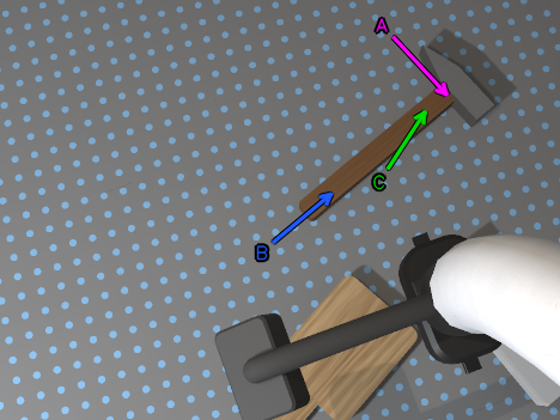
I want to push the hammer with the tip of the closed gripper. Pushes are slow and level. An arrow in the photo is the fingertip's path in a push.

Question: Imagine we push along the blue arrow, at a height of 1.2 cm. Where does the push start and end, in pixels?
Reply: From (273, 241) to (330, 194)

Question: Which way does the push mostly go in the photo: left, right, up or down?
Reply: right

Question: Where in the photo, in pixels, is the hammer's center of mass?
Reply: (448, 96)

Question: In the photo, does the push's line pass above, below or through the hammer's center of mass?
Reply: Through it

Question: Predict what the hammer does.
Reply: It slides along with almost no turn.
